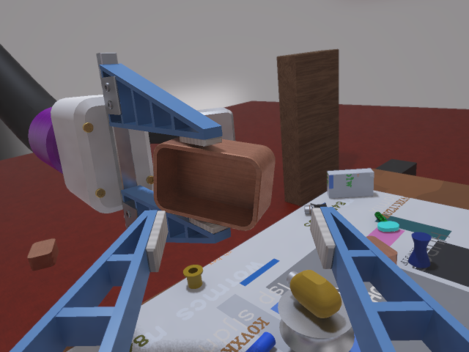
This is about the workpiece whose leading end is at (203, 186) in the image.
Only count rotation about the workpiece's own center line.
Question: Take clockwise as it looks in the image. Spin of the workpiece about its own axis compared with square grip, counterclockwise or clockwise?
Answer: Clockwise
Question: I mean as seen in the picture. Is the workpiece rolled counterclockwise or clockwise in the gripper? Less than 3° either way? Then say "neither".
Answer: Clockwise
